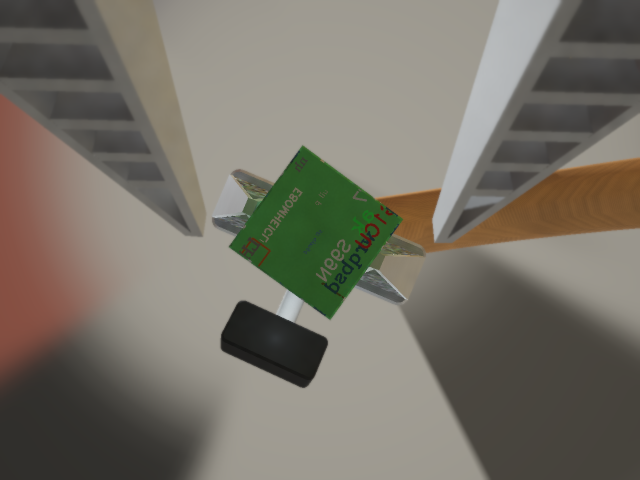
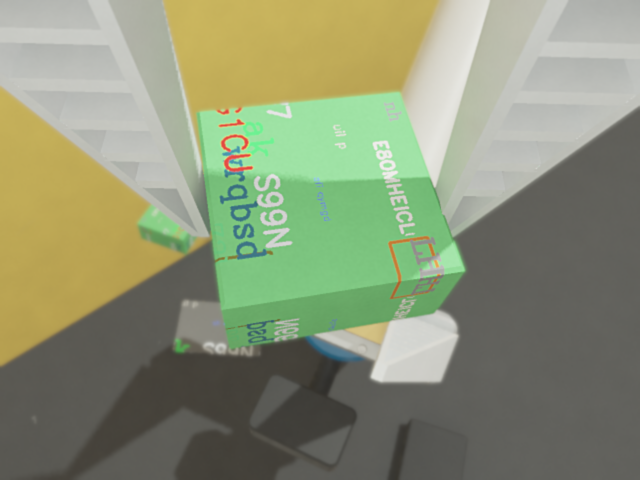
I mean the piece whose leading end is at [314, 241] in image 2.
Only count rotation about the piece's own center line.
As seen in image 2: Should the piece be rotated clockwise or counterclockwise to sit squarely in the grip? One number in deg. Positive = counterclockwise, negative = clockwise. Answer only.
-13
